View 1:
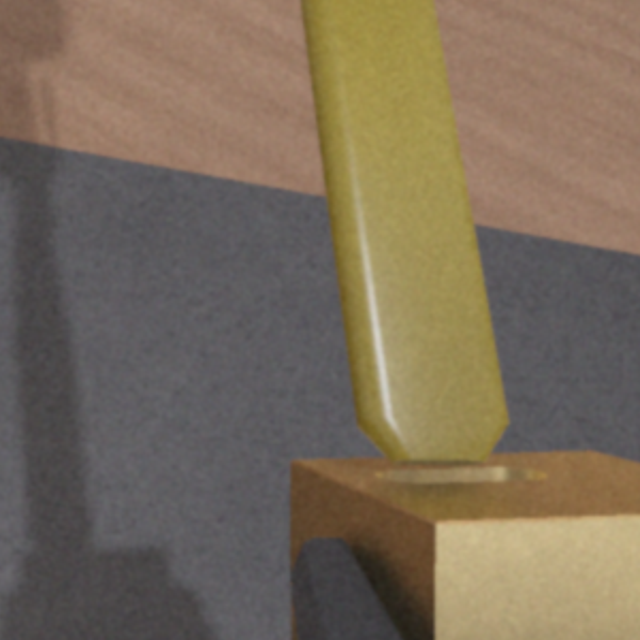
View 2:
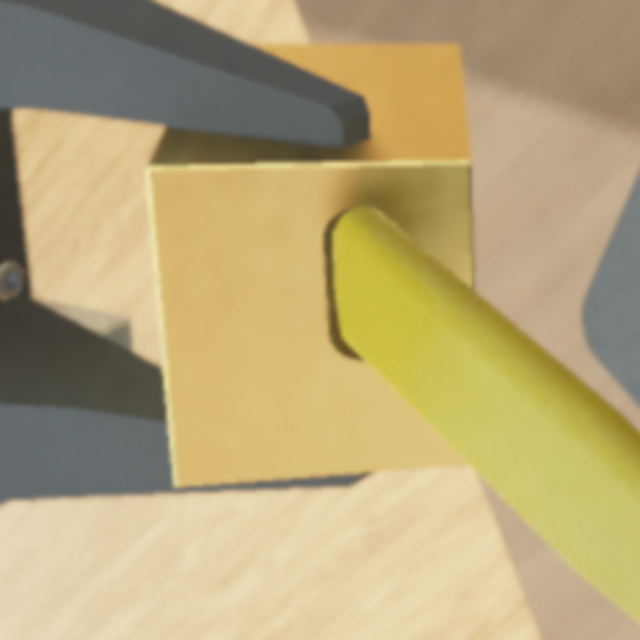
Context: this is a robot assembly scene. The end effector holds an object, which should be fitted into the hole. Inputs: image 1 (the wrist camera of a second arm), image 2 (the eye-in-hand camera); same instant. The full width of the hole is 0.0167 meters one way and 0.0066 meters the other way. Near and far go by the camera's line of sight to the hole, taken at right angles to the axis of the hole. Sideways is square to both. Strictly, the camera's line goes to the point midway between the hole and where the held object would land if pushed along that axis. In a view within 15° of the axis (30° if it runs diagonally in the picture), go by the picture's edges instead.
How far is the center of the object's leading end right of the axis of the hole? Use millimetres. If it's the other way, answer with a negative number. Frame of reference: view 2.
-1.2
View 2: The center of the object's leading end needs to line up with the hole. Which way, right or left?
Right
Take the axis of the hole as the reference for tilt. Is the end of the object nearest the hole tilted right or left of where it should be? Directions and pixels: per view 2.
left
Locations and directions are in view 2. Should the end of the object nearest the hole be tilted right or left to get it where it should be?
right
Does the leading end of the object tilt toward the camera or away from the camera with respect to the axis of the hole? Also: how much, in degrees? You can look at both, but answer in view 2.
0°
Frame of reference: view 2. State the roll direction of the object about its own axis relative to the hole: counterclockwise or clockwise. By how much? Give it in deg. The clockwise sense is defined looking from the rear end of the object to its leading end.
0°
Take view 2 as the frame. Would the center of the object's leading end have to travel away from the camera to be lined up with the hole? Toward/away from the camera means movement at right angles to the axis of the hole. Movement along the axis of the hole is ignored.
Yes
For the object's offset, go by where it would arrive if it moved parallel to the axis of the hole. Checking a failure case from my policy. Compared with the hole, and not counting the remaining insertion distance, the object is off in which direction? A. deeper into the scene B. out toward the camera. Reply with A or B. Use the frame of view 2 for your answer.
B
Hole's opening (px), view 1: x=461, y=475
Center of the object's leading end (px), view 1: x=437, y=462
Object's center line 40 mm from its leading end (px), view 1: x=383, y=115
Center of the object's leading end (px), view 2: x=349, y=264
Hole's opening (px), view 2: x=360, y=285
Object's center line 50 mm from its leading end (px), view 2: x=571, y=468
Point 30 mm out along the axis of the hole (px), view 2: x=351, y=400
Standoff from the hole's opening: 1.6 mm
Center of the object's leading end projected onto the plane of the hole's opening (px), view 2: x=349, y=259
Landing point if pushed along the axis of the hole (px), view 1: x=437, y=477
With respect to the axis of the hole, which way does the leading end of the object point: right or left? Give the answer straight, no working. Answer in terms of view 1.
Right
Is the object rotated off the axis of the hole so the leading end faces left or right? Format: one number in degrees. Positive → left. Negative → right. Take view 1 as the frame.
-8
